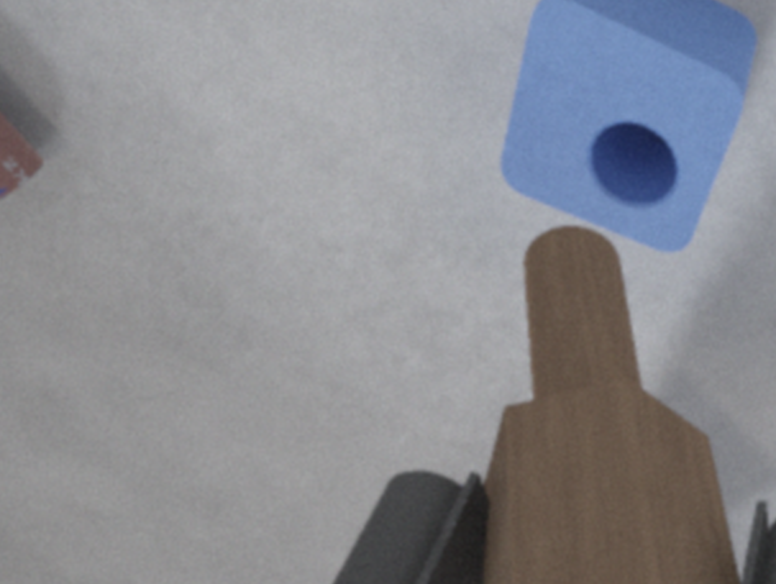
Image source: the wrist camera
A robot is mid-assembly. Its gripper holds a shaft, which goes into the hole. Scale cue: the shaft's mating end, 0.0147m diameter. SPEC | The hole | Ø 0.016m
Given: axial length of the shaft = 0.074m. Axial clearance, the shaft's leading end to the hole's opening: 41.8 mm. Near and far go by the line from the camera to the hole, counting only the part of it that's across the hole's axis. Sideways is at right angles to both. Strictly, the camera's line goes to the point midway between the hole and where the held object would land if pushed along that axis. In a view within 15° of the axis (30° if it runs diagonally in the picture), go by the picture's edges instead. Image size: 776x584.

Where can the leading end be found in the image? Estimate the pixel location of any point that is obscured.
(572, 266)

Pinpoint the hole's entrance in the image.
(633, 166)

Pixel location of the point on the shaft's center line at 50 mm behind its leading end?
(603, 514)

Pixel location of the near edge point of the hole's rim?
(647, 128)

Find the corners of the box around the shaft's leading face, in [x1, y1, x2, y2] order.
[523, 225, 621, 304]

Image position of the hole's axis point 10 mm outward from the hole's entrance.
(624, 192)

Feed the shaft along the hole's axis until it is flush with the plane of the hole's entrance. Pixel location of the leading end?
(621, 141)

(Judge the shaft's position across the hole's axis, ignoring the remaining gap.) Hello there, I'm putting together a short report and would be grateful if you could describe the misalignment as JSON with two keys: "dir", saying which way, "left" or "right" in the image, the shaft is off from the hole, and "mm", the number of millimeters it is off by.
{"dir": "left", "mm": 3}

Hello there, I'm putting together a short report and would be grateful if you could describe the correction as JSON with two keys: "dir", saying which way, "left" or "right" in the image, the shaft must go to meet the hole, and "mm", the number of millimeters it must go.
{"dir": "right", "mm": 3}

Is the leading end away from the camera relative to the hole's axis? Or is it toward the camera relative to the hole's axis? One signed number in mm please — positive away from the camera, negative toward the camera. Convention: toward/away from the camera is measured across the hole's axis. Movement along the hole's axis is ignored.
-3

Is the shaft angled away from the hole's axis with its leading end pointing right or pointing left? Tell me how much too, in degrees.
Left, 16°
